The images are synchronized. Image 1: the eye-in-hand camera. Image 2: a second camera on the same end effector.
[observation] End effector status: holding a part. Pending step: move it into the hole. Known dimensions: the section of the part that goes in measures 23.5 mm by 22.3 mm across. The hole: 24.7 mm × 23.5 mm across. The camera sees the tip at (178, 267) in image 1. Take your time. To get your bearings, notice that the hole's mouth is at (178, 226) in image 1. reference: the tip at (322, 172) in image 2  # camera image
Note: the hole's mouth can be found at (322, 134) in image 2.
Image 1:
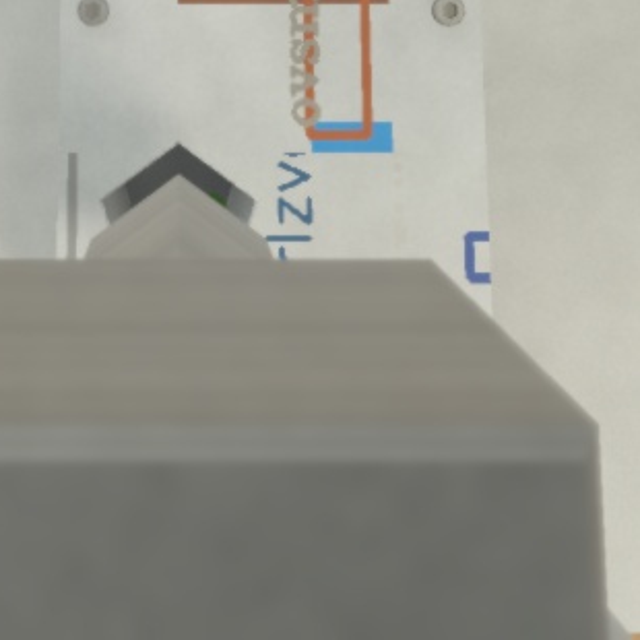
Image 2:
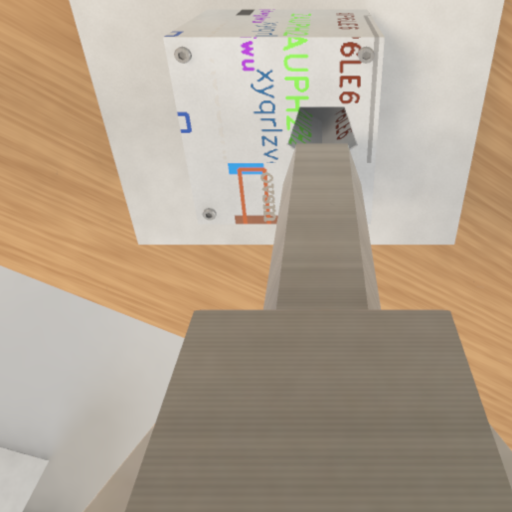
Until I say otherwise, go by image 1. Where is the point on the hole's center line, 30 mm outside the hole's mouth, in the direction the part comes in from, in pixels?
(178, 280)

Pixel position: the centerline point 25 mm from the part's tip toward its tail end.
(178, 331)

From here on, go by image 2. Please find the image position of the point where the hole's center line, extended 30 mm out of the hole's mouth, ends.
(322, 182)

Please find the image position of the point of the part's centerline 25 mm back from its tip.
(322, 227)

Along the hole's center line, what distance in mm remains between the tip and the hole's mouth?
24.4 mm

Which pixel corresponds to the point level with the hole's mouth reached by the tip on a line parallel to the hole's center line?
(322, 135)

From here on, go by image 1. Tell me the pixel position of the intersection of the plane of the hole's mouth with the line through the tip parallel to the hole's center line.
(178, 225)
